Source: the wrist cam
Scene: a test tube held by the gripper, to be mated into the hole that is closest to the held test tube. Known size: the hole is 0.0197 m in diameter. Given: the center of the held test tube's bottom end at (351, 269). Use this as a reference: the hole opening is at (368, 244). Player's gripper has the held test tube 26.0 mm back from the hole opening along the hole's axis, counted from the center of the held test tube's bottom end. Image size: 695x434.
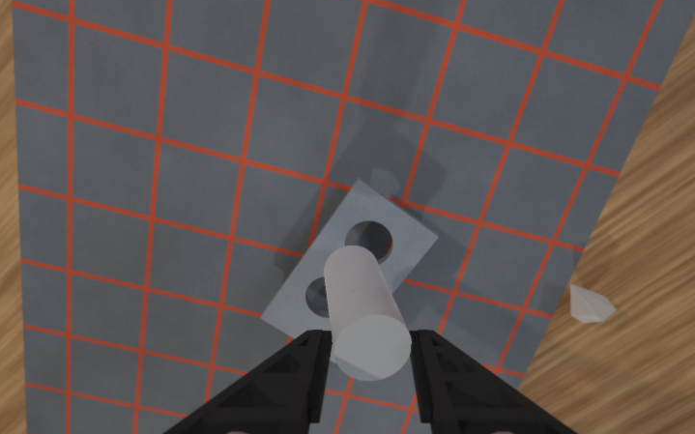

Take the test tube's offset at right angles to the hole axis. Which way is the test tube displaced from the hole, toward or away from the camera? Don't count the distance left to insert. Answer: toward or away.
away
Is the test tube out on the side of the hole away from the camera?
Yes
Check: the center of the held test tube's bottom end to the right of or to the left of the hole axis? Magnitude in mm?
6.1 mm left
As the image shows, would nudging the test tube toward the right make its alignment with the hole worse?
No
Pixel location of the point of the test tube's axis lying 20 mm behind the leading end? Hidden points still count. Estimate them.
(358, 296)
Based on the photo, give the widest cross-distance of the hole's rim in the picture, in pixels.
48
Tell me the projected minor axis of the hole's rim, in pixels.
46
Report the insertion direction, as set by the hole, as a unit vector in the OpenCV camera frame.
[0.00, -0.35, 0.94]
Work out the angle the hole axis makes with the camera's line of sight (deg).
18
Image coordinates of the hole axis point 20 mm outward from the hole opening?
(368, 261)
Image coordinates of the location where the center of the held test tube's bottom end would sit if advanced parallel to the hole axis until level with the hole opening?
(353, 246)
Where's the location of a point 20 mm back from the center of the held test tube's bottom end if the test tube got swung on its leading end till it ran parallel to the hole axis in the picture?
(348, 294)
